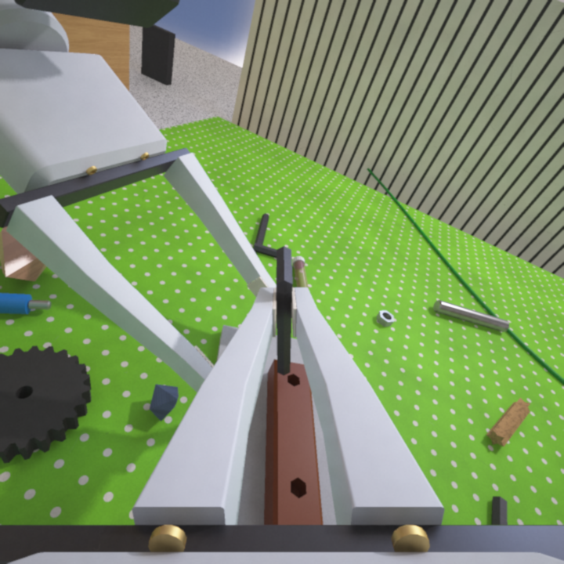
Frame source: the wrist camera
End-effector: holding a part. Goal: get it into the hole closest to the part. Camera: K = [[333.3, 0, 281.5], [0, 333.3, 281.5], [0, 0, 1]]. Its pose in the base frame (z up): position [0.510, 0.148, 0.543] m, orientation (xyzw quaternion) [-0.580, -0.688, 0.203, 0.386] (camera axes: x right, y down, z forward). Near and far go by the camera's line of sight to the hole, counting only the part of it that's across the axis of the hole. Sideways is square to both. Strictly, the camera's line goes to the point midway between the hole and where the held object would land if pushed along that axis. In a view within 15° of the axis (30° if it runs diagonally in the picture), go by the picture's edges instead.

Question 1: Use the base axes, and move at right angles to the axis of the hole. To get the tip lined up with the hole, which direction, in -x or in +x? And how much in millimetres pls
0.1 mm -x

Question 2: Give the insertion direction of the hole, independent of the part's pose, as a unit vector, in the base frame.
[0.00, 0.00, -1.00]

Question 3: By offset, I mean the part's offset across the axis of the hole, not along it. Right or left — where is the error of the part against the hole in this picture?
Left

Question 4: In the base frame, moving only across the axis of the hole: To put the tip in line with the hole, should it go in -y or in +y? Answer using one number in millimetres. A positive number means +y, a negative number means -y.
8.4

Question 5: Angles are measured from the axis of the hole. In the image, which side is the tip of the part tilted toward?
Right

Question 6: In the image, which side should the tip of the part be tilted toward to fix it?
Left

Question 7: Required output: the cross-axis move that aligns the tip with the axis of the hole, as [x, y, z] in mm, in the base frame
[-0.1, 8.4, 0.0]

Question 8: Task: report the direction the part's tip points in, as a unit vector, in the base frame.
[0.01, 0.30, -0.96]
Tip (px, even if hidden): x=283, y=369
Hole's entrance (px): x=293, y=380
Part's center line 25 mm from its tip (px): x=283, y=340
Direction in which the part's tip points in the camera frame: [0.00, 0.78, 0.63]
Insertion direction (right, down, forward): [-0.30, 0.73, 0.62]
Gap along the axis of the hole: 7.5 mm
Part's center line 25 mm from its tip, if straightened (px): x=298, y=342
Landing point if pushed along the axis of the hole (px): x=279, y=377
